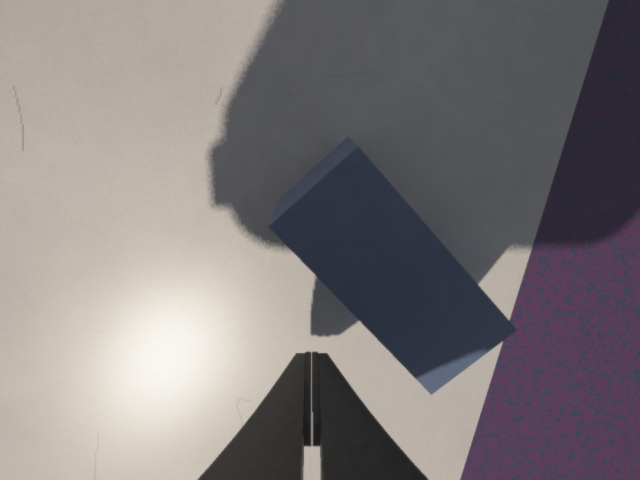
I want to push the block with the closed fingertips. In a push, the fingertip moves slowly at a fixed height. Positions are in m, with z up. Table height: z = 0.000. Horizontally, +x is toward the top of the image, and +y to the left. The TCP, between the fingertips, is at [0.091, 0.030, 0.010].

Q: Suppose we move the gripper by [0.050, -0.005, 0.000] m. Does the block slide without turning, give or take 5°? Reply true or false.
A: false

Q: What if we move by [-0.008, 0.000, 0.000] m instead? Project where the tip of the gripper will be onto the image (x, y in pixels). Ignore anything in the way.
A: [311, 385]
